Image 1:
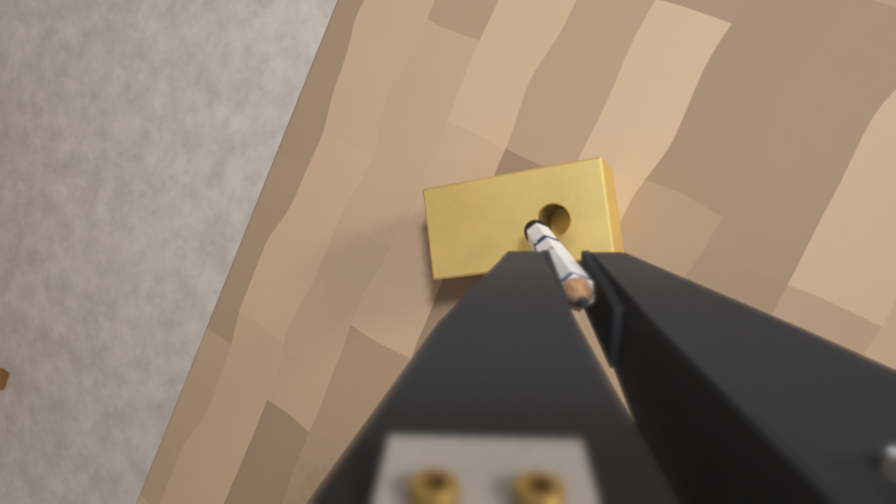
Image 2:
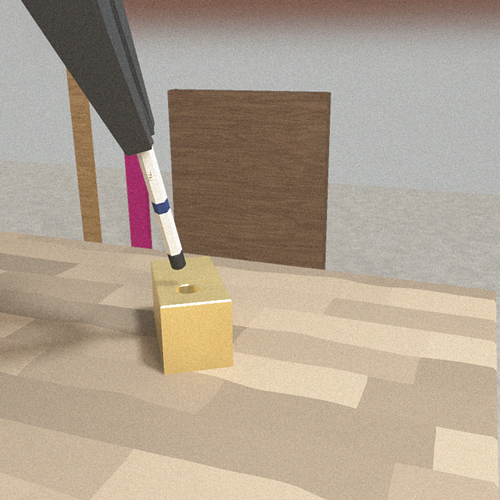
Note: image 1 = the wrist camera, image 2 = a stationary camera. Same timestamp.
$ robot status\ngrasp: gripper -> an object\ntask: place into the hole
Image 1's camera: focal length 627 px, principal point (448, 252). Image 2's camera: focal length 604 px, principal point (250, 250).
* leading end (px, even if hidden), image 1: (535, 230)
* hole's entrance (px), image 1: (553, 220)
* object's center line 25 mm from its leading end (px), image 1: (541, 240)
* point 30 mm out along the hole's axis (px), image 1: (537, 215)
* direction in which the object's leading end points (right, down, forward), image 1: [0.05, -0.17, 0.98]
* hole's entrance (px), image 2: (187, 288)
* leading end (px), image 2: (179, 266)
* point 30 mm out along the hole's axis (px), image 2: (185, 240)
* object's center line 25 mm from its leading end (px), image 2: (168, 231)
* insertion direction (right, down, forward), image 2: [0.01, 0.95, 0.32]
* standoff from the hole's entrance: 13 mm
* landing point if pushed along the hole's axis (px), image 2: (180, 286)
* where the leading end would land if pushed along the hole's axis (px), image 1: (542, 231)

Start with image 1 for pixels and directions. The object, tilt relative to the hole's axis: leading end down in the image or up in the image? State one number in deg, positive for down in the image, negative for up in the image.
-10

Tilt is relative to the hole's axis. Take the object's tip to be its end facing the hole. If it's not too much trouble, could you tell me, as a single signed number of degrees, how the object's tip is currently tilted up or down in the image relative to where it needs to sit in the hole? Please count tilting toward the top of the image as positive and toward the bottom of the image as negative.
+10°

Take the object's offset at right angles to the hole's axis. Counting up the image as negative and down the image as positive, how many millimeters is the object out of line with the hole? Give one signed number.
+5 mm

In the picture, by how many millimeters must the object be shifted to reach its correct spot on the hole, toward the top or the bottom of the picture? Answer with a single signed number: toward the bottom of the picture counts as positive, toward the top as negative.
-5 mm
